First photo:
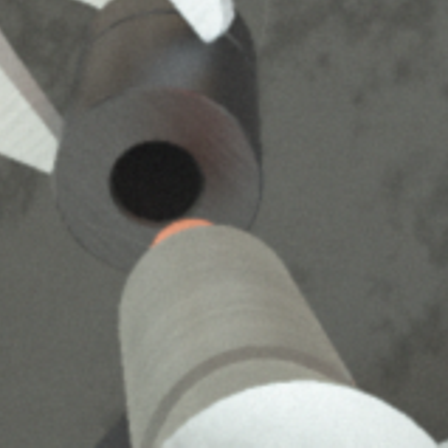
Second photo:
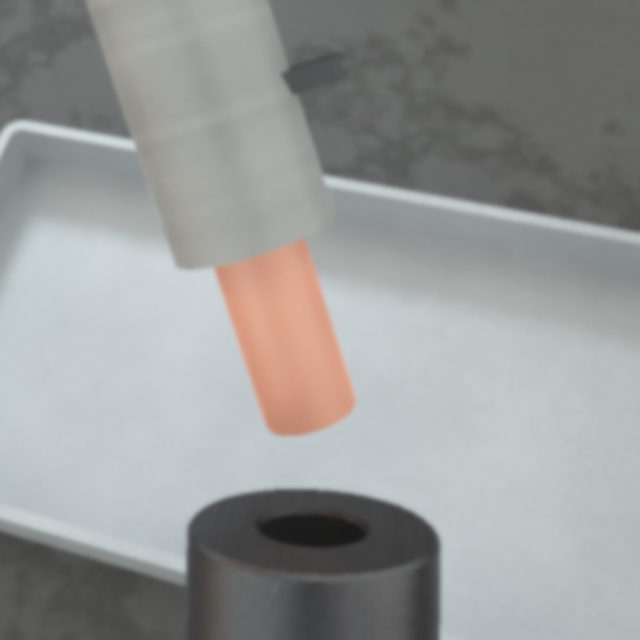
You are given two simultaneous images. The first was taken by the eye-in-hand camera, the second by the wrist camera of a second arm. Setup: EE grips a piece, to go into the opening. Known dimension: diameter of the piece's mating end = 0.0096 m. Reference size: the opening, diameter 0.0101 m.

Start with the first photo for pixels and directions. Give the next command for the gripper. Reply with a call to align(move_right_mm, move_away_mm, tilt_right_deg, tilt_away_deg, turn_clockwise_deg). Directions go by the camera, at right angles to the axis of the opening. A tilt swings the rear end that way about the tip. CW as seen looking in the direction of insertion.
align(-4.3, -3.8, -5, 20, 0)
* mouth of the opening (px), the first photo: [157, 184]
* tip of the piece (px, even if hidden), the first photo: [191, 265]
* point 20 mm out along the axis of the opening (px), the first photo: [147, 292]
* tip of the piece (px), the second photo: [311, 414]
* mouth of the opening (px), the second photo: [312, 526]
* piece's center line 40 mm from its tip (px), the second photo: [188, 37]
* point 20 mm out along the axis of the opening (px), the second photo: [314, 314]
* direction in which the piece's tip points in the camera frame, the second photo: [0.31, 0.95, 0.09]
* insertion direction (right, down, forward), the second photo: [-0.02, 1.00, -0.04]
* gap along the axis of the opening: 9.2 mm
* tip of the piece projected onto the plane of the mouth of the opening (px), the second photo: [310, 506]
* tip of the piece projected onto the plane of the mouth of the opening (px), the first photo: [193, 217]
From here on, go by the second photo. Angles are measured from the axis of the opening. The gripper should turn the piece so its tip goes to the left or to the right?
So the tip goes to the left.
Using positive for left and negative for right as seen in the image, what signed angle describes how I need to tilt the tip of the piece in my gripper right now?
18°
